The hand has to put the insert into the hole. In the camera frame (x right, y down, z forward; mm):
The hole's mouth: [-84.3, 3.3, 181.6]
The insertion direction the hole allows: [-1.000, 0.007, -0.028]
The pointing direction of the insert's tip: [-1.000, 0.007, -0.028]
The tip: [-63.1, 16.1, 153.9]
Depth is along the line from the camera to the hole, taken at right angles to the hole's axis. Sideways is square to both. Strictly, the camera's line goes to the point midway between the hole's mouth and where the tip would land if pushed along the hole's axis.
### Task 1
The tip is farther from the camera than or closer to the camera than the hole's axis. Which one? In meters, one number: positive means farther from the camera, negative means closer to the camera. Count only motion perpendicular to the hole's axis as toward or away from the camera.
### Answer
-0.0275

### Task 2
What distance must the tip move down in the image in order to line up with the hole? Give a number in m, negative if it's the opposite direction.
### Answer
-0.0144

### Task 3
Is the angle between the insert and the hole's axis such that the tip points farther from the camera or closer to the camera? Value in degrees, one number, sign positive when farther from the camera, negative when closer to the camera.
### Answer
0
